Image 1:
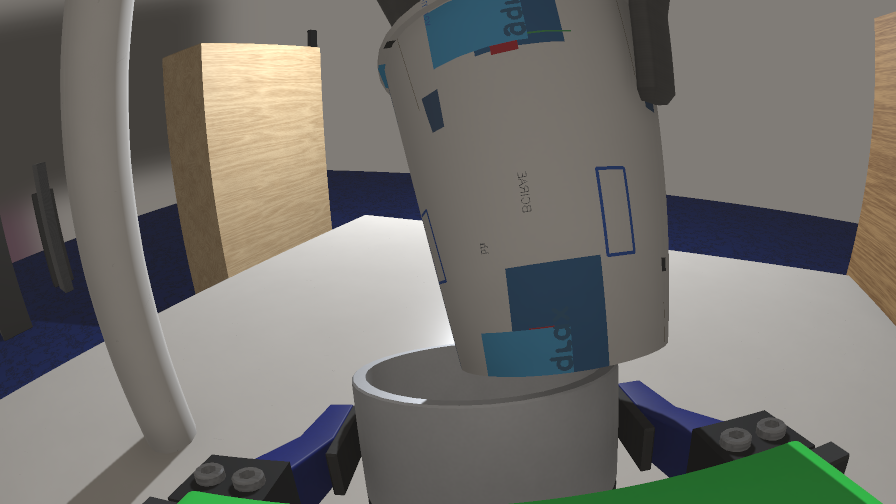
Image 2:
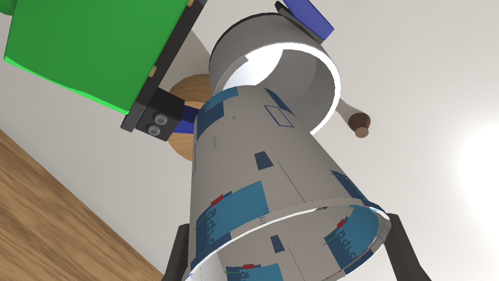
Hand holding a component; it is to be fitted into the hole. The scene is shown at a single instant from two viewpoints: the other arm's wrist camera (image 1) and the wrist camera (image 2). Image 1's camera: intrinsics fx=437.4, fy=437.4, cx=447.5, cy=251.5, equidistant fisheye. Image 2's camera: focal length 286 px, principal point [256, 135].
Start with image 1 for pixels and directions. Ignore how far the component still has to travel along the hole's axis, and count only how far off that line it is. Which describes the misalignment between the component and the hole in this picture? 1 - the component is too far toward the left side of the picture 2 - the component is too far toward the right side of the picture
2
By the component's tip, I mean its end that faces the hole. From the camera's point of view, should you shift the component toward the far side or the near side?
The far side
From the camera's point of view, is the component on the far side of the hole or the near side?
The near side
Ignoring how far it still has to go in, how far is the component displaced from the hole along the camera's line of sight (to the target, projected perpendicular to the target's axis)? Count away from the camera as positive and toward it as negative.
-8.0 mm
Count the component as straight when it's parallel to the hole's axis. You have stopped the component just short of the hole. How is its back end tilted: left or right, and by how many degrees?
Left, 3°
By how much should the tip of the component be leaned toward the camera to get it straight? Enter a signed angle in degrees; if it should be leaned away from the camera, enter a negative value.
-4°
